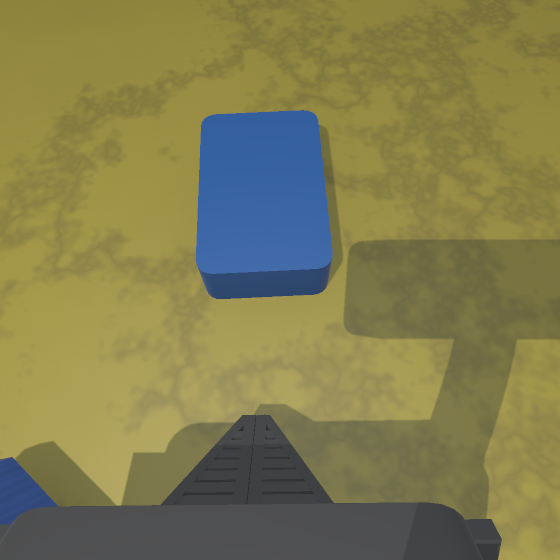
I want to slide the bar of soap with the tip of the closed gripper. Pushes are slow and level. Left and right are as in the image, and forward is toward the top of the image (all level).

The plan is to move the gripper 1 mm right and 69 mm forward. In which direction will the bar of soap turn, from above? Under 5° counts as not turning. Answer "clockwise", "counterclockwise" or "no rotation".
no rotation

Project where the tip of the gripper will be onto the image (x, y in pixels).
[263, 240]
